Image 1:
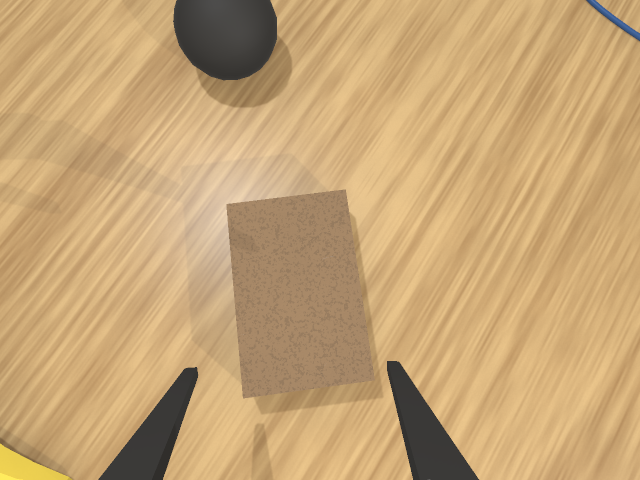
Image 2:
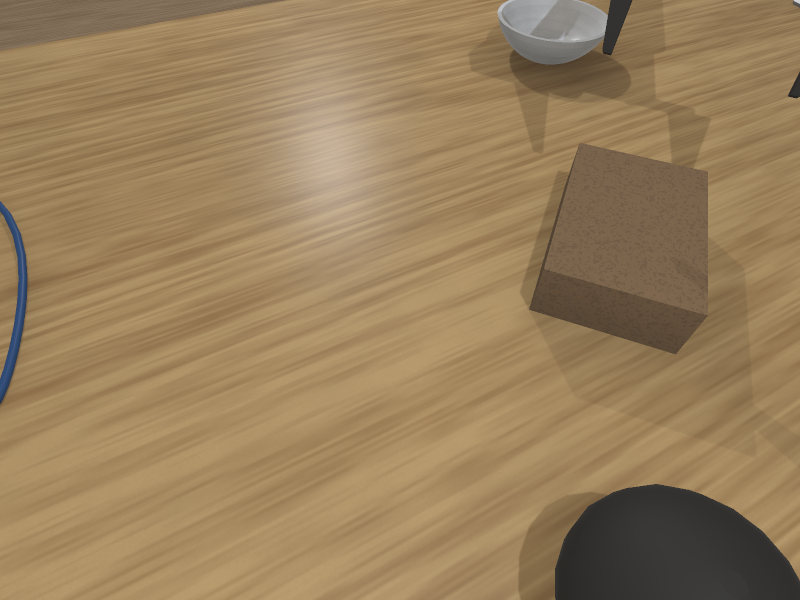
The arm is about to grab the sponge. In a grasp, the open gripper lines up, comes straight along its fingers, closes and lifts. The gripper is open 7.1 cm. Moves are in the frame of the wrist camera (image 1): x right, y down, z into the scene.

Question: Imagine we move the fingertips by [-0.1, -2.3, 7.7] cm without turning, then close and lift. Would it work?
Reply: Yes.

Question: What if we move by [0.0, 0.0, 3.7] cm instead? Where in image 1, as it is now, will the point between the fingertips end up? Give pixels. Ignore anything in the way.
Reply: [297, 344]

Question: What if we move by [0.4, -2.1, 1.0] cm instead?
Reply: [303, 307]

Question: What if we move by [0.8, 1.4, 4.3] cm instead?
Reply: [314, 371]

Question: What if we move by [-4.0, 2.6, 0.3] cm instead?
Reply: [189, 435]

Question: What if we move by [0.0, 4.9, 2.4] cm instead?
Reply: [296, 466]

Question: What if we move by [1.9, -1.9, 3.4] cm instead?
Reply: [339, 303]

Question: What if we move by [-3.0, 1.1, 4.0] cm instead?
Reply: [233, 366]

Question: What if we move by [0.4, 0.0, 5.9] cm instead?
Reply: [308, 334]
